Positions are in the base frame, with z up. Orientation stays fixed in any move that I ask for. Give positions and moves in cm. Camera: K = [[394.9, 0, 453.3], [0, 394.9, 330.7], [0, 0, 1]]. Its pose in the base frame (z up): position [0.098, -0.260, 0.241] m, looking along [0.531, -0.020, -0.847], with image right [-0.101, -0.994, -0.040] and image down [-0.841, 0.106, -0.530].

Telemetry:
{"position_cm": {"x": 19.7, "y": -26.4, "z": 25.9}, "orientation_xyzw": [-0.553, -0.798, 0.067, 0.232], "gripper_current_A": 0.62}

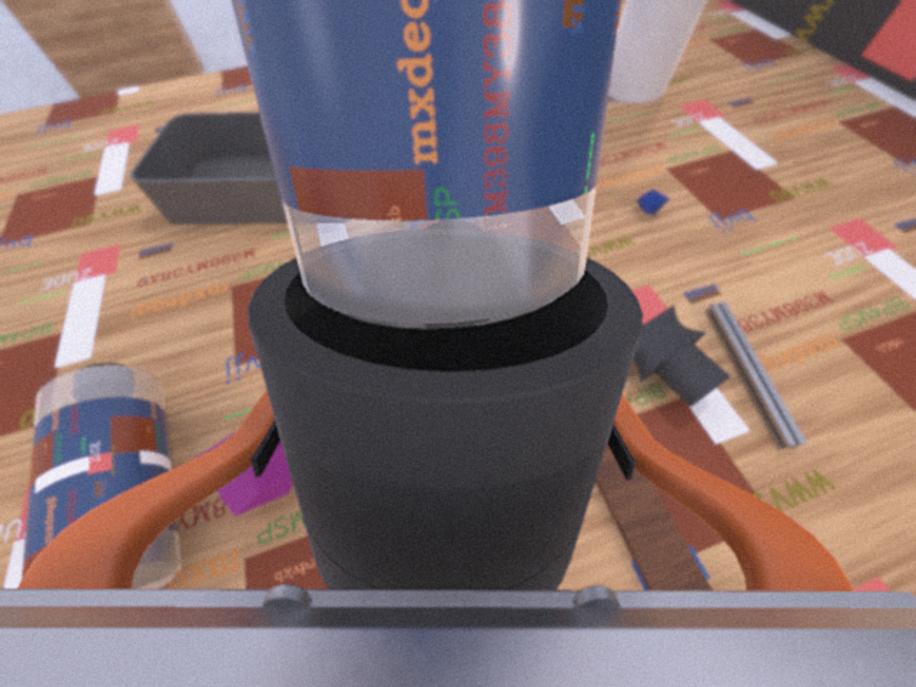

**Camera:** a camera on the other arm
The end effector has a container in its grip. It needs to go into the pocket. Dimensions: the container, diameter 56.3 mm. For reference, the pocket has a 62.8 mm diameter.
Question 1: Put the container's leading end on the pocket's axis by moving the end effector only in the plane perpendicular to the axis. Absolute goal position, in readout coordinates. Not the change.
{"x": 19.4, "y": -26.4, "z": 26.1}
